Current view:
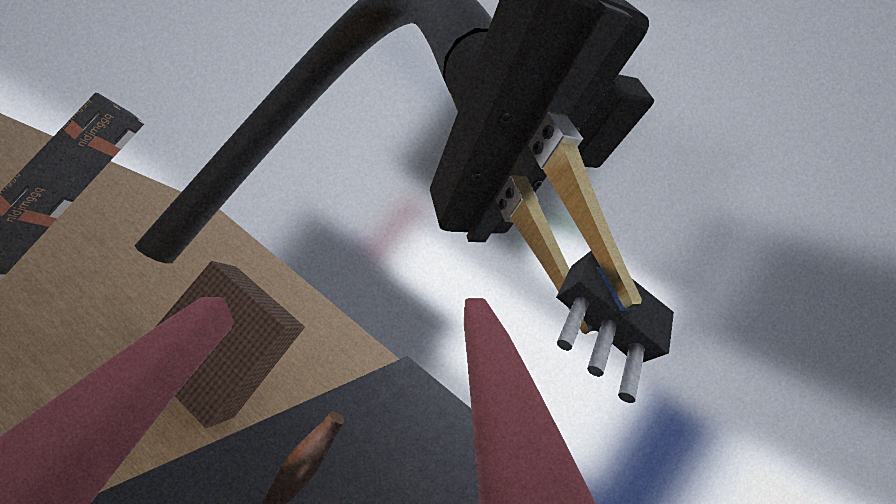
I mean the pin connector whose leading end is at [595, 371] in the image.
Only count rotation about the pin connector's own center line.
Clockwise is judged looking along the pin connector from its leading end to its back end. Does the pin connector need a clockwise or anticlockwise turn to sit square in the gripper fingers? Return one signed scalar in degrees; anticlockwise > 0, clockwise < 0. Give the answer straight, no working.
5
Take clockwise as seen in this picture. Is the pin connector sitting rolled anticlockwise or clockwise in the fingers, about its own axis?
Clockwise
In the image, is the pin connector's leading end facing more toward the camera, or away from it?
Toward
